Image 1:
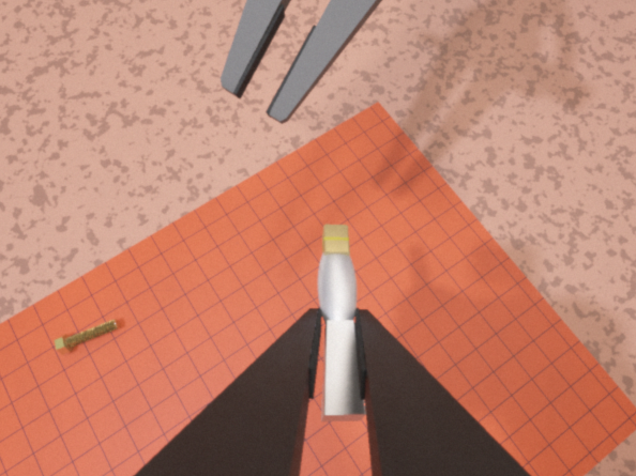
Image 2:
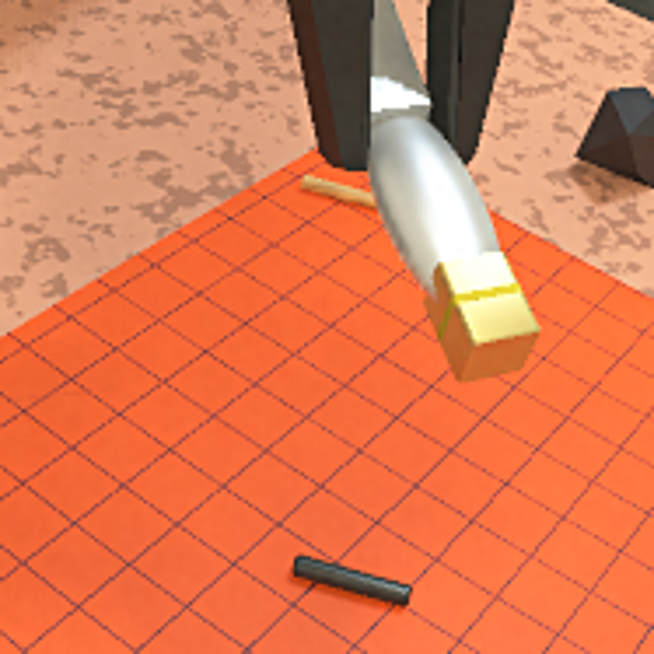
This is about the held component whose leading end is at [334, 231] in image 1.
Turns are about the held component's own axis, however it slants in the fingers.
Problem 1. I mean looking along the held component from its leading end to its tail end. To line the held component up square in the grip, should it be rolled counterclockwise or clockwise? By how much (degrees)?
6 degrees clockwise

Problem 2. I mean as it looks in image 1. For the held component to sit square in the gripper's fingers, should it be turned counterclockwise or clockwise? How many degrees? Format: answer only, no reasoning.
6 degrees counterclockwise

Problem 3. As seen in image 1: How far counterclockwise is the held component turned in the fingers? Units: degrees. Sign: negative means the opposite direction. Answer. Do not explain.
-6
